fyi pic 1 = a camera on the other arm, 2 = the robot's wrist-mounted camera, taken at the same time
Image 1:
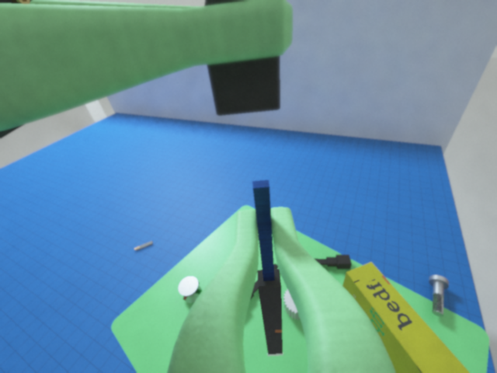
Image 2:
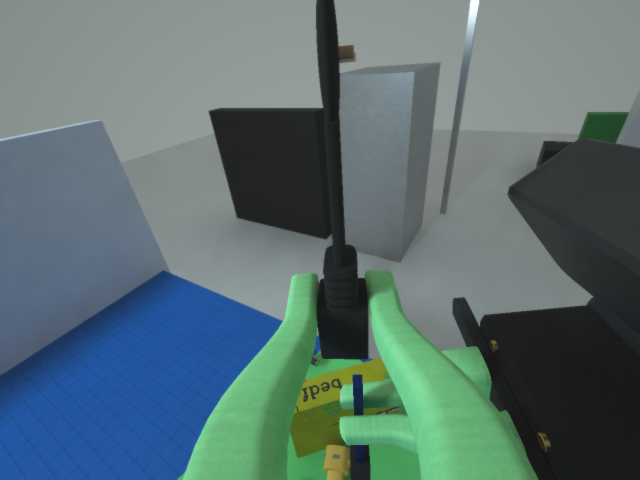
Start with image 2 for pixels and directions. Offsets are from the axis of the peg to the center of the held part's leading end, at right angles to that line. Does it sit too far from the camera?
No.
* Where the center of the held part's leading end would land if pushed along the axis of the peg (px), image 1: [255, 177]
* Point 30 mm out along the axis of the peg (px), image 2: [355, 321]
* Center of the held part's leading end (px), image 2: [344, 338]
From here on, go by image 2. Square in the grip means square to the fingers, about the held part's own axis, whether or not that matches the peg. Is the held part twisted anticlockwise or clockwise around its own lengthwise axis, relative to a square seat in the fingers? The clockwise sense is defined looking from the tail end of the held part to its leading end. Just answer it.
Clockwise
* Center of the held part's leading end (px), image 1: [248, 103]
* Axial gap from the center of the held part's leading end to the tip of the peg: 24.4 mm
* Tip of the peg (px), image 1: [260, 183]
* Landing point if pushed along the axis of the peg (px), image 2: [347, 384]
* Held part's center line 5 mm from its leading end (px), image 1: [246, 83]
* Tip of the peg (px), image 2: [357, 381]
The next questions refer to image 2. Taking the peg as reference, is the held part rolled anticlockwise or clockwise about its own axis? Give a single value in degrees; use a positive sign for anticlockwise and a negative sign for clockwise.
-1
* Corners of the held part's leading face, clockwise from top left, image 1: [221, 97], [275, 91], [280, 110], [216, 116]
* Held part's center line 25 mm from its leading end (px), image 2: [341, 275]
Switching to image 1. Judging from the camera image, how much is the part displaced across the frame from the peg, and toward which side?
1.5 mm toward the left
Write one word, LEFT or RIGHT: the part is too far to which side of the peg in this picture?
LEFT
